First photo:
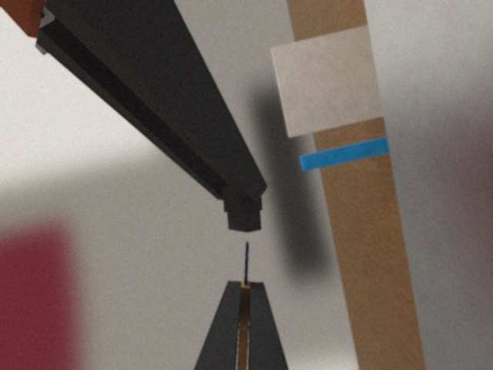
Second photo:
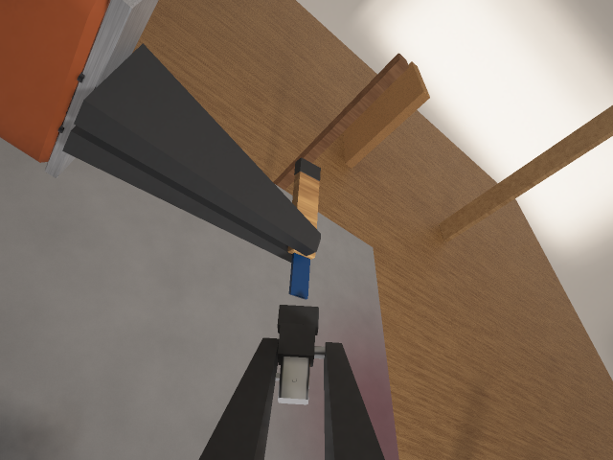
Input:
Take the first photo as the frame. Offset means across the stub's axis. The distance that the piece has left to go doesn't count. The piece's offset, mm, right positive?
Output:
-1.8 mm
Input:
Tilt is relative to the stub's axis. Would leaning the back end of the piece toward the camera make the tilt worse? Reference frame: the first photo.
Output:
Yes
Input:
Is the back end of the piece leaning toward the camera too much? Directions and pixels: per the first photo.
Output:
Yes
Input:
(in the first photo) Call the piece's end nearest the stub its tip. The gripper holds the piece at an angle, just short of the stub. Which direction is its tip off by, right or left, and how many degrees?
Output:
Right, 6.7 degrees
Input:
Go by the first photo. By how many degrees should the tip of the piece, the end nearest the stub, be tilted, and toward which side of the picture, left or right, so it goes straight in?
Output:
6.7° to the left
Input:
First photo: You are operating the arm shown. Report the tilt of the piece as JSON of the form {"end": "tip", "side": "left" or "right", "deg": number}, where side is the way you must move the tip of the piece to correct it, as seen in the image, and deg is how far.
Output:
{"end": "tip", "side": "left", "deg": 6.7}
